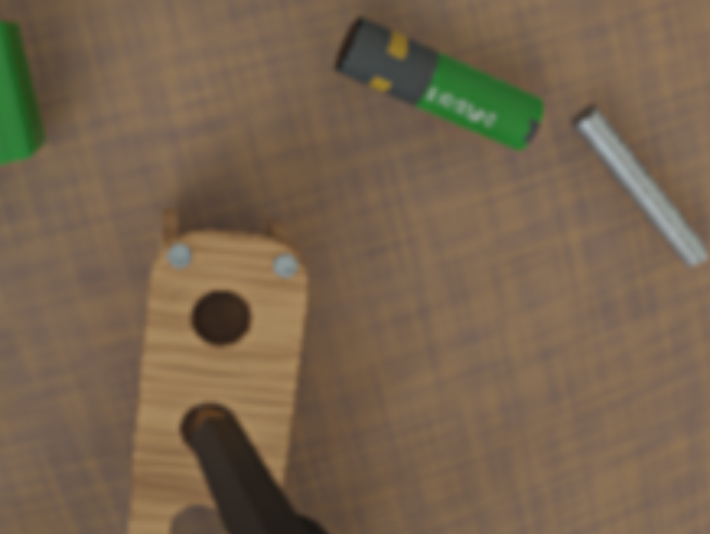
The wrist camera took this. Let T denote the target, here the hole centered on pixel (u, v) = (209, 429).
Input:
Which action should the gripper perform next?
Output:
Swing the grasped pencil's tail end 6° to the left and 6° further from the camera, pivoting on its leading end. Shift the grasped pencil 20.2 mm further from the camera. Then push it straight in.
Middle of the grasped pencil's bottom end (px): [202, 406]
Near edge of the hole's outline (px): [206, 402]
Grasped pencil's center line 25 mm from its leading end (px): [225, 452]
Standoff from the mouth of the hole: 34.9 mm
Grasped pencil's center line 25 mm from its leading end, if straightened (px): [209, 472]
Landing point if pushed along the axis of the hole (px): [194, 340]
